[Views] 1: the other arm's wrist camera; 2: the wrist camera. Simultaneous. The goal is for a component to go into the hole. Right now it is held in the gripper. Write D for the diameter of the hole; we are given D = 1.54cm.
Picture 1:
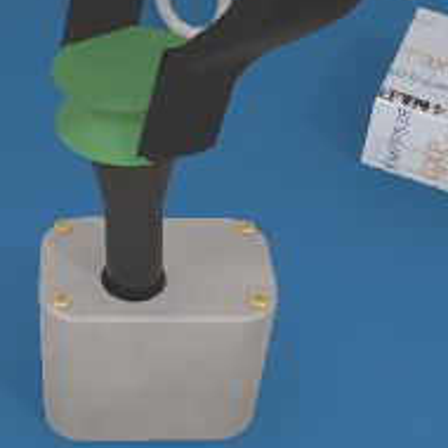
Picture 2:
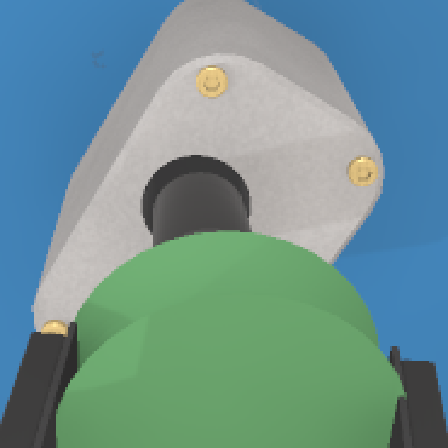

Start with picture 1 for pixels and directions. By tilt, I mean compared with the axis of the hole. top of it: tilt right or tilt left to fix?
right
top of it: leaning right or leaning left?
left
